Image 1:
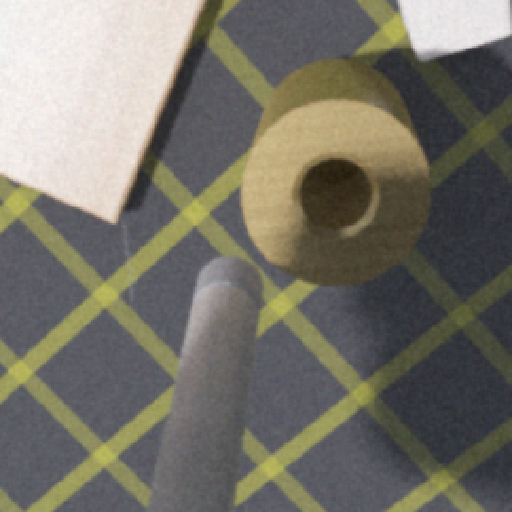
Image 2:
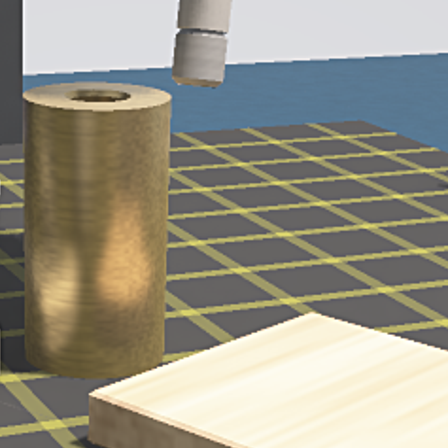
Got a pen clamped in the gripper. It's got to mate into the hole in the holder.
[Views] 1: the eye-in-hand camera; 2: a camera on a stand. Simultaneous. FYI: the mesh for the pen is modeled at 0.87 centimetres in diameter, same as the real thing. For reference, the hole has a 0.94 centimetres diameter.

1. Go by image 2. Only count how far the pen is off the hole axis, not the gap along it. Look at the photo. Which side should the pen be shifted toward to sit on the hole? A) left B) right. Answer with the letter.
A
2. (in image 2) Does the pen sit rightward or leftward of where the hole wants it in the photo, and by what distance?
Rightward, 16 mm
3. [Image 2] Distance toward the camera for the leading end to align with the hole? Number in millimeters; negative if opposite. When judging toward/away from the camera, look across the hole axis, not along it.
6
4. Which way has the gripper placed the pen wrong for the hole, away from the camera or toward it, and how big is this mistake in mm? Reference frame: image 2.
Away from the camera, 6 mm.
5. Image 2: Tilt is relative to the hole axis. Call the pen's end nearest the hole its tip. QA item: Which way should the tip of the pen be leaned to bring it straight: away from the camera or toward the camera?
The tip should be leaned 11° away from the camera.
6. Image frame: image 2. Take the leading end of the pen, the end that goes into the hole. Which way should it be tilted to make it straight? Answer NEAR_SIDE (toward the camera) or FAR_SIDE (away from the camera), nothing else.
FAR_SIDE
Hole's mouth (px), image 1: (335, 195)
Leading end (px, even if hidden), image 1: (231, 282)
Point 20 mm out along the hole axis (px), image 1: (336, 234)
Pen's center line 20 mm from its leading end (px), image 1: (216, 362)
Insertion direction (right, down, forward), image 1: [0.12, -0.37, 0.92]
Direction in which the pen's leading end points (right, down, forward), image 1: [0.12, -0.55, 0.82]
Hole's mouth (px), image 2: (97, 95)
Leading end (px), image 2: (196, 85)
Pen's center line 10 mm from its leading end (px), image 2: (203, 23)
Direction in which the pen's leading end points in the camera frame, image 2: [-0.10, 0.97, 0.21]
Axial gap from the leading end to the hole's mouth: 1 mm
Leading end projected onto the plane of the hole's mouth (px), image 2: (196, 90)
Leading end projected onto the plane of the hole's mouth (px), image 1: (231, 280)
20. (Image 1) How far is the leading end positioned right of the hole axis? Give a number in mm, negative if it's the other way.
-13
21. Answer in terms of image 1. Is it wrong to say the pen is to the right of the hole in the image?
Yes
